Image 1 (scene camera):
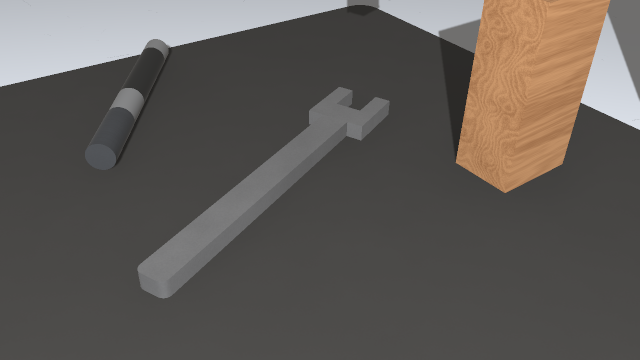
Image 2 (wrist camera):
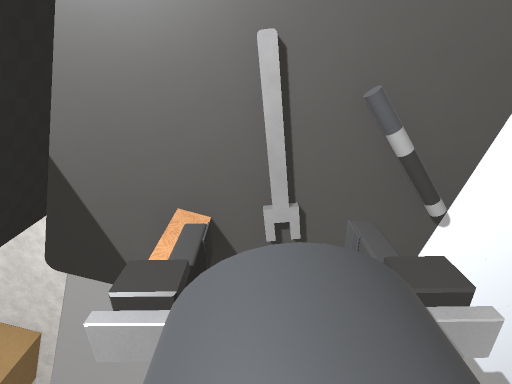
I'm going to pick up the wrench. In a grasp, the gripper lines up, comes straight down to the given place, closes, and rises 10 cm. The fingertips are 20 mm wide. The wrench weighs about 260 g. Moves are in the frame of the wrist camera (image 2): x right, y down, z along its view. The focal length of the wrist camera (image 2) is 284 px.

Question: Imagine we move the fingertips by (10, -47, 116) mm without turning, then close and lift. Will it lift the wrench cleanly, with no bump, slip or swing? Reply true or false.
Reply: false

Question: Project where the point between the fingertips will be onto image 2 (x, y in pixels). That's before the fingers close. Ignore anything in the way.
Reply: (279, 166)

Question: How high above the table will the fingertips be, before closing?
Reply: 12 mm
